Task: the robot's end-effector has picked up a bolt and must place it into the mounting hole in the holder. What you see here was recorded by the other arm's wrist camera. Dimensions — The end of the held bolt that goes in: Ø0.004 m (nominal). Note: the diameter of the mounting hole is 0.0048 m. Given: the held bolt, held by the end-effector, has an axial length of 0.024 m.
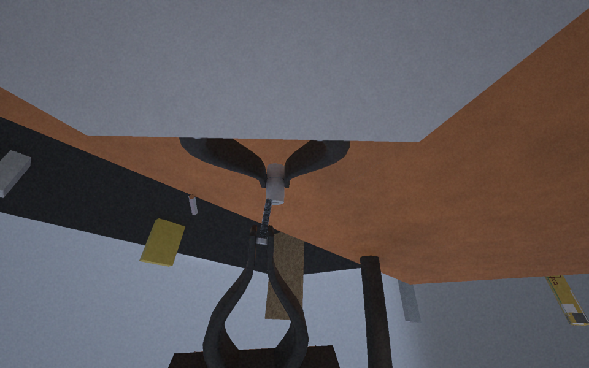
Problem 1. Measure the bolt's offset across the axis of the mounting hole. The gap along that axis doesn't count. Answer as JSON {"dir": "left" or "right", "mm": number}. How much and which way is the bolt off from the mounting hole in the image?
{"dir": "left", "mm": 3.4}

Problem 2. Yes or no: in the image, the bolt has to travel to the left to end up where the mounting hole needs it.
No

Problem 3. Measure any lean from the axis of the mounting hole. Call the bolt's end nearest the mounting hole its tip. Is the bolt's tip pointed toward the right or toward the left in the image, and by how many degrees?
Toward the right, 7.8°

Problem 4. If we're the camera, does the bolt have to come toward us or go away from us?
away from us
